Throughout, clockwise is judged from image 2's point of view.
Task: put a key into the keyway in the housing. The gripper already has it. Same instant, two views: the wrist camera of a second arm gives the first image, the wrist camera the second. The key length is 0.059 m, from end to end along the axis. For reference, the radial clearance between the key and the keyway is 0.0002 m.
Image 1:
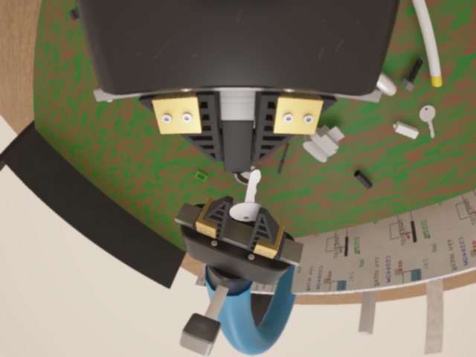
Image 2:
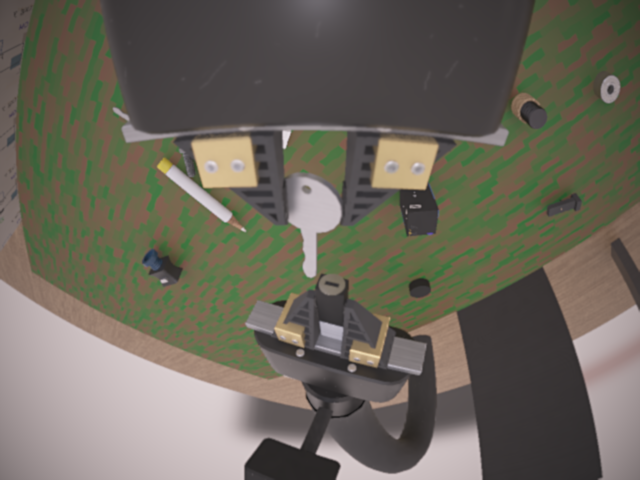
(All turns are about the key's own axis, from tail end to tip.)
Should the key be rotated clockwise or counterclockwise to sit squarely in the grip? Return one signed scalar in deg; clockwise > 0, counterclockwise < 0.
-20
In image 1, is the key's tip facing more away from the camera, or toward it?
toward
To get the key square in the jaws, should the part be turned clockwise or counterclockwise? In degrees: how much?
counterclockwise, 20°
